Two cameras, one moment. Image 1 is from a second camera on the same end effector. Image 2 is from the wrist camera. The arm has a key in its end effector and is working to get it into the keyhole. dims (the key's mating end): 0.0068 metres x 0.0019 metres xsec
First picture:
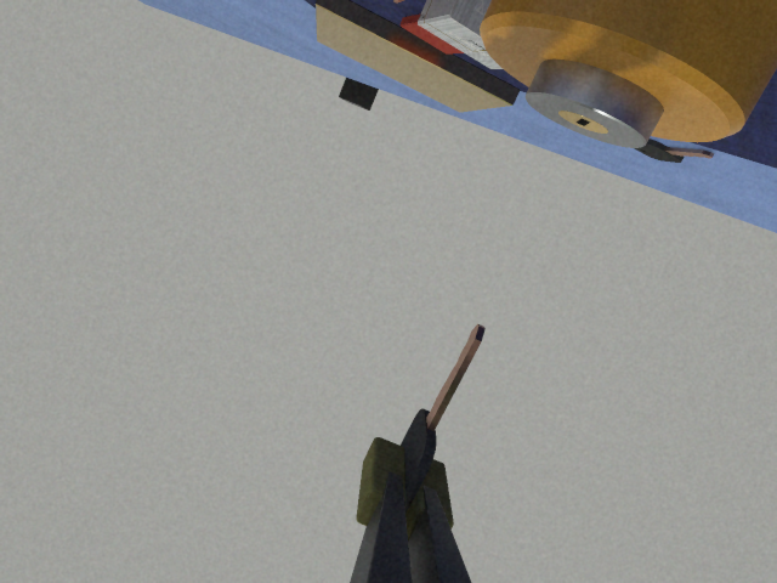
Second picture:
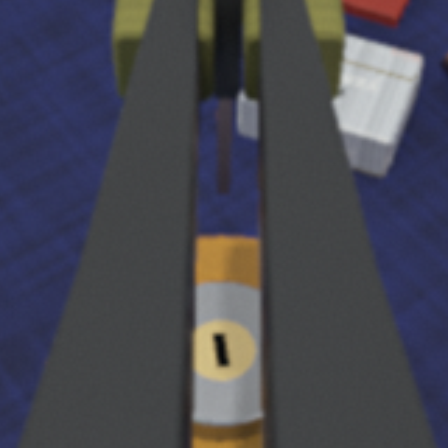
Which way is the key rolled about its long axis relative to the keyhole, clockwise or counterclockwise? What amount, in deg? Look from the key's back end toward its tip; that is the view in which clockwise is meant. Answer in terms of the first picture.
clockwise, 8°

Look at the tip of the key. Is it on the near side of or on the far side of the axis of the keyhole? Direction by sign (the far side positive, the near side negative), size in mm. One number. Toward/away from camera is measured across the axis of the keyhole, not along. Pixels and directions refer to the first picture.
-2.9

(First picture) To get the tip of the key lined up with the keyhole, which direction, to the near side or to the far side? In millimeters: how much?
far side, 2.9 mm

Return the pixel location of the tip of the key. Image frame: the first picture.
(481, 326)

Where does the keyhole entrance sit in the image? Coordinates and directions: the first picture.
(583, 122)

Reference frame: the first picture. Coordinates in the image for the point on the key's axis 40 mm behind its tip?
(415, 451)

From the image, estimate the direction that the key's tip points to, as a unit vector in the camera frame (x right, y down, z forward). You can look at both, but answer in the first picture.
[0.42, -0.88, -0.22]

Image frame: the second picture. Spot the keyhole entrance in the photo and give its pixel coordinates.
(221, 350)

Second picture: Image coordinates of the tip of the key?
(223, 188)

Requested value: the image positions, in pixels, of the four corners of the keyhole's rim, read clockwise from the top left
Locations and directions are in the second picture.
(212, 334), (224, 332), (230, 366), (217, 367)

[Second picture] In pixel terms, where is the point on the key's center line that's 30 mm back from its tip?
(226, 43)

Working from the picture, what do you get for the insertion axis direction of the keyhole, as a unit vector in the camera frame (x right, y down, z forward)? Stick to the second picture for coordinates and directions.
[-0.01, 0.74, 0.67]

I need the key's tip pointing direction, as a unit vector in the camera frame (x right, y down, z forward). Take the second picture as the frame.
[-0.02, 0.74, 0.67]

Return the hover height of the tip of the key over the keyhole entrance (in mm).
55.9 mm

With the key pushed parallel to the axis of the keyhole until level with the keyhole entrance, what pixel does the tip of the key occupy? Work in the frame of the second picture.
(222, 363)

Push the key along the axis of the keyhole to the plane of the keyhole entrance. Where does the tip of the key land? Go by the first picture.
(586, 120)

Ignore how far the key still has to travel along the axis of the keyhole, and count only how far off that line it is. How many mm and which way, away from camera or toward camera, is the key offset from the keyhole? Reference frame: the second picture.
2.9 mm toward the camera.
